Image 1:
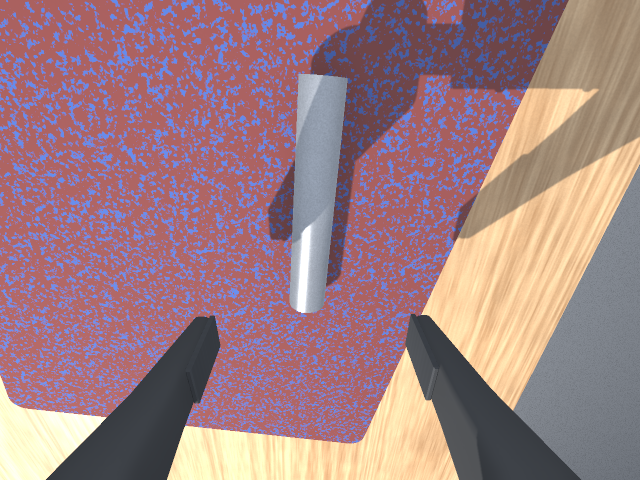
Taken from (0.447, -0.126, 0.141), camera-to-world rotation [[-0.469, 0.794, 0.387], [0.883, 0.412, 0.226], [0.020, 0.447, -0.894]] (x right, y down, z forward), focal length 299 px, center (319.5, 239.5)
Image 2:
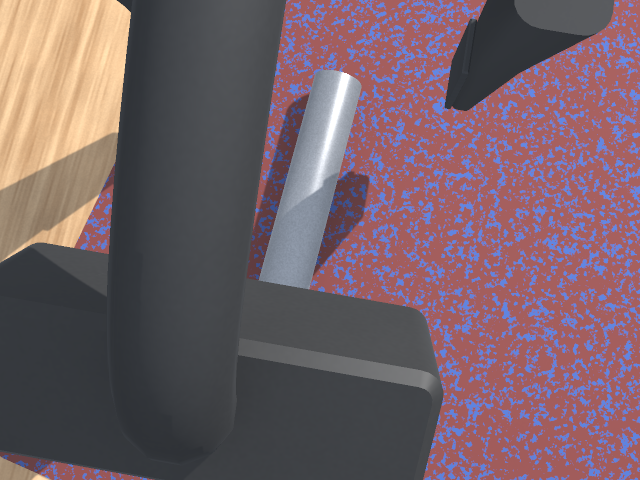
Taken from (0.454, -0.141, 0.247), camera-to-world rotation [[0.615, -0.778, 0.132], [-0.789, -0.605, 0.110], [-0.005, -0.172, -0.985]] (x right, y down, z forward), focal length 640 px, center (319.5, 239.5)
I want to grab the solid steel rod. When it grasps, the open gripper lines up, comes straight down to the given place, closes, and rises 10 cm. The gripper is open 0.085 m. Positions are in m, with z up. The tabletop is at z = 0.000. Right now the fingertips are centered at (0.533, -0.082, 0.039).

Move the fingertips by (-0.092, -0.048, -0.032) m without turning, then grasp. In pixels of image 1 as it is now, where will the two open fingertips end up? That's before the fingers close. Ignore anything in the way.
(202, 67) and (421, 70)

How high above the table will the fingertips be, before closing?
0.007 m

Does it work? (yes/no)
yes
